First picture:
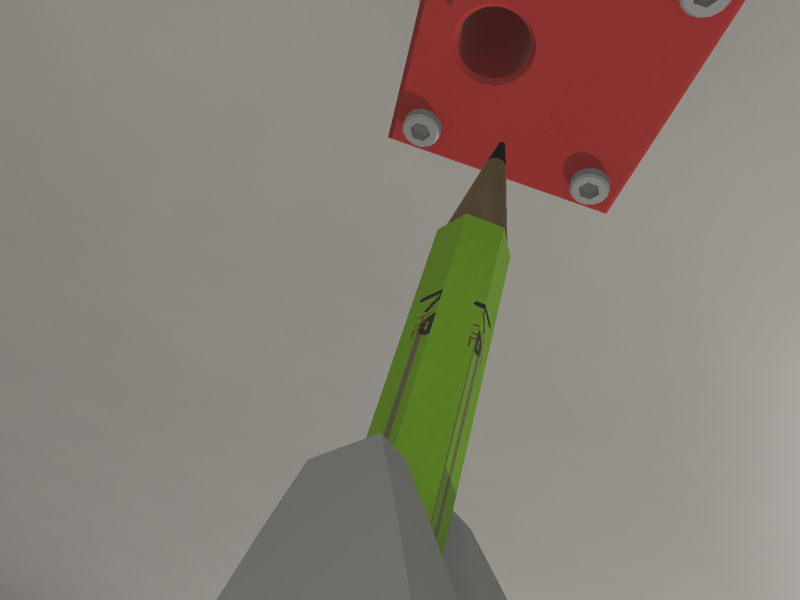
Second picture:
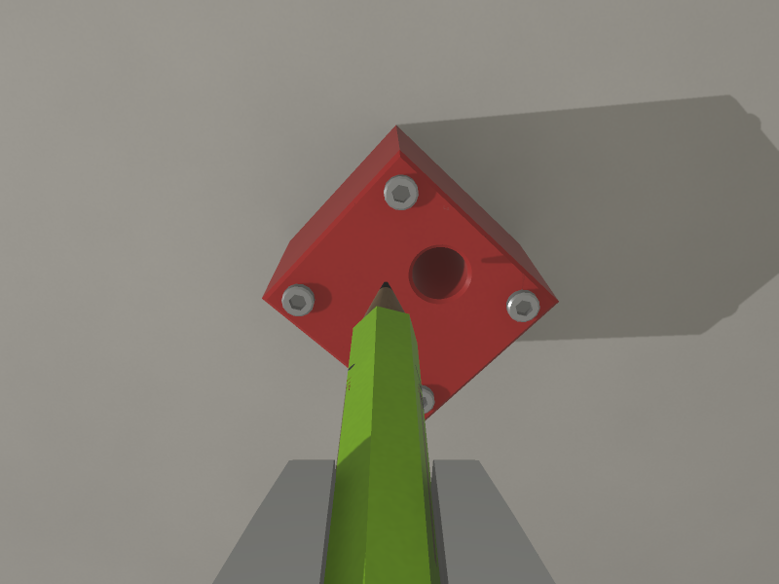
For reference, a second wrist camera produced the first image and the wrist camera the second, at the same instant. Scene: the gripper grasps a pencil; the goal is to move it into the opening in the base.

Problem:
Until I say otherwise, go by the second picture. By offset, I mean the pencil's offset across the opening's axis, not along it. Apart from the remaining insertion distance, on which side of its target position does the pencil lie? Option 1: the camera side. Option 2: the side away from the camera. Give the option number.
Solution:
1

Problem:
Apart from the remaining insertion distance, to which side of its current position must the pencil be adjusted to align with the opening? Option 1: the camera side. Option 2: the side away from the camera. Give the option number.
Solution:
2

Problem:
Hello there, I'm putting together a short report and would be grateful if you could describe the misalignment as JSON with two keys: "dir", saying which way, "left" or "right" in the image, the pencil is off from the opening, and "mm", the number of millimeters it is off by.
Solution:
{"dir": "left", "mm": 10.6}
